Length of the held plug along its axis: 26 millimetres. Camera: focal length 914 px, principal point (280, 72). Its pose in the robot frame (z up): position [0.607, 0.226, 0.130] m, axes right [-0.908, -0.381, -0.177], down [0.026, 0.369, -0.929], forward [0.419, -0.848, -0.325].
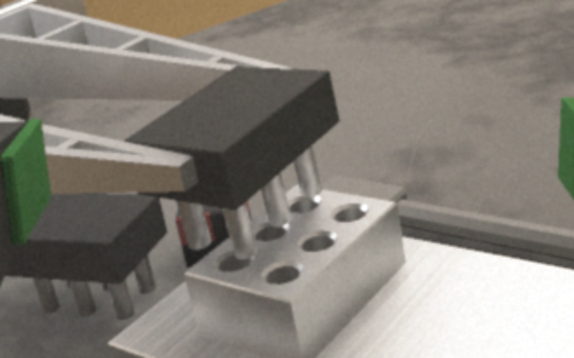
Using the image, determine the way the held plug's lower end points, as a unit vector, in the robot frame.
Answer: [-0.02, -0.03, -1.00]
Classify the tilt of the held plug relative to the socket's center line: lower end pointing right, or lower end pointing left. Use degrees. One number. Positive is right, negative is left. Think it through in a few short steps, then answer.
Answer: Lower end at (257, 216)
20 mm back along its center line: (235, 131)
If it were straight, that would be at (238, 129)
The difference has a component of 3.1 px left
At about 4.96 px/mm, that's 3.1 / 4.96 = 0.6 mm
Its tail end leans asin(0.6 / 20) = 2° that way, so its lower end points right
Final answer: +2
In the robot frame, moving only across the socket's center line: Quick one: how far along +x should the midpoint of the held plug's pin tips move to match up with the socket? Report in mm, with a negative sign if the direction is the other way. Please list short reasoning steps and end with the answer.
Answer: Move right ≈ 6.6 mm, along [-0.88, -0.48, 0.00]
Move to the far side ≈ -6.2 mm, along [0.48, -0.88, 0.00]
x: 6.6 × -0.88 + -6.2 × 0.48 = -8.8 mm
Final answer: -8.8
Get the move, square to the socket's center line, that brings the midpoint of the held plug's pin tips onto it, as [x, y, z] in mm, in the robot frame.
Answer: [-8.7, 2.3, 0.0]
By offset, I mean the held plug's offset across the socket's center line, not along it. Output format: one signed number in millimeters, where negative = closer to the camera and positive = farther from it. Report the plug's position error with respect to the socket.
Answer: 6.2
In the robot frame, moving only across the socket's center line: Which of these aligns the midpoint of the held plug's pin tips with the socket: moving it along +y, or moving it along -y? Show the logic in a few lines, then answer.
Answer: Move right ≈ 6.6 mm, along [-0.88, -0.48, 0.00]
Move to the far side ≈ -6.2 mm, along [0.48, -0.88, 0.00]
y: 6.6 × -0.48 + -6.2 × -0.88 = 2.3 mm
Final answer: +y
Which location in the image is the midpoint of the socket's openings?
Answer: (293, 235)
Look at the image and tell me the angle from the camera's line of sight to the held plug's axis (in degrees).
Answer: 62
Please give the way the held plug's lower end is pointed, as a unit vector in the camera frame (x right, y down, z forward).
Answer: [0.21, 0.92, 0.34]
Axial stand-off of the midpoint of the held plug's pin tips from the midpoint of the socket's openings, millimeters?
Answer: 2.8 mm
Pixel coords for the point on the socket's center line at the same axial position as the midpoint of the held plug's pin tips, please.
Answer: (291, 224)
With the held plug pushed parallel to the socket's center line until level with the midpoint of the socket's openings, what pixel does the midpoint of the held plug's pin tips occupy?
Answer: (259, 228)
